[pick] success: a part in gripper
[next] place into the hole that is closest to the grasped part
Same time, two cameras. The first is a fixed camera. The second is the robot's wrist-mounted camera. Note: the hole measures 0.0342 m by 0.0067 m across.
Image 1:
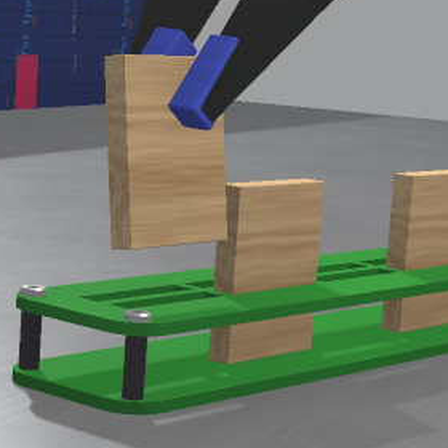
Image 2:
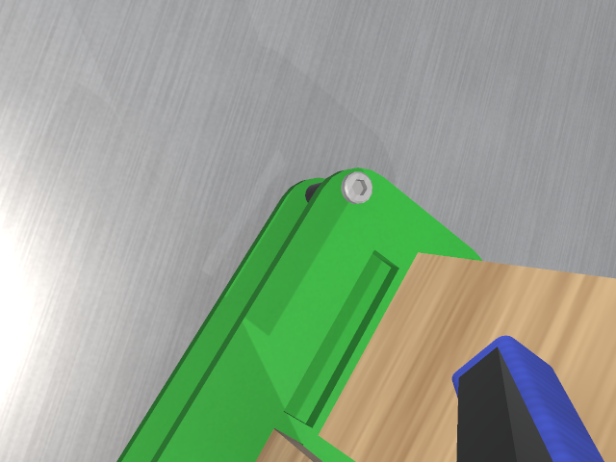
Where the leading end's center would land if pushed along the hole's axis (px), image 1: (167, 299)
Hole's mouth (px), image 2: (344, 336)
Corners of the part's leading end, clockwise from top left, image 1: (111, 249), (207, 240), (227, 240), (131, 249)
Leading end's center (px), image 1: (170, 244)
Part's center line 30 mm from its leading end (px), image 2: (536, 406)
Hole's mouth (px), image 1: (167, 299)
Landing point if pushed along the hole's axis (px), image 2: (344, 336)
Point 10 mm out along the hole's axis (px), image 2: (371, 345)
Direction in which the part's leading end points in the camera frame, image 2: [-0.51, -0.06, 0.86]
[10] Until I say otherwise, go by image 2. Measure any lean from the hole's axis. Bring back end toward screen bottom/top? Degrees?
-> Toward screen top, 1.9°
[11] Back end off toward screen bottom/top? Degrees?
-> Toward screen bottom, 1.9°
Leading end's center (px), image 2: (382, 348)
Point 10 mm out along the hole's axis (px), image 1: (170, 258)
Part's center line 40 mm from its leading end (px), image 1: (165, 75)
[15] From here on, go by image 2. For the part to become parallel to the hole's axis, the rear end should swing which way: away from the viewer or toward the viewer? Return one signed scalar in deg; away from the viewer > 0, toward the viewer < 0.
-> -7.5
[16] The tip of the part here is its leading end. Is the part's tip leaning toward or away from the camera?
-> It's leaning toward the camera.
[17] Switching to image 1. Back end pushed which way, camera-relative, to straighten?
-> Toward the camera.
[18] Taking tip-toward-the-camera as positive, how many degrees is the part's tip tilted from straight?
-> 5.2 degrees
